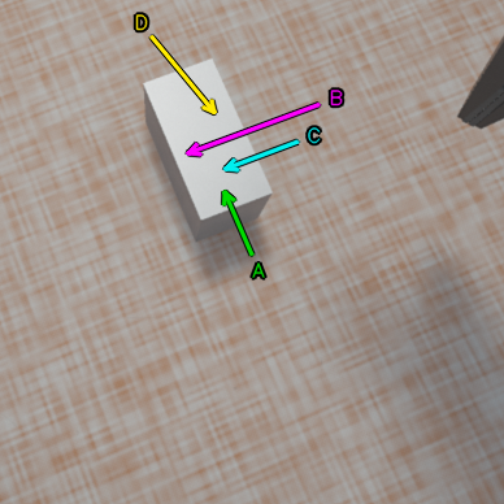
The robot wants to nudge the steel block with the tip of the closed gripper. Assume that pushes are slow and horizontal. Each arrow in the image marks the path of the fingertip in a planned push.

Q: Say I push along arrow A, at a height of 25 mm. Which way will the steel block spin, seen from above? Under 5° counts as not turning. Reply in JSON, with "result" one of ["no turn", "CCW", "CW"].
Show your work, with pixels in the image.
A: The push goes from (251, 254) to (224, 192).
In the image, it goes mostly up.
The center of mass is at (203, 154). Projected to the push's height, it's at (205, 146).
The push's line passes through the center of mass.
Pushing up, through the center of mass, slides it with almost no turn.
Answer: {"result": "no turn"}
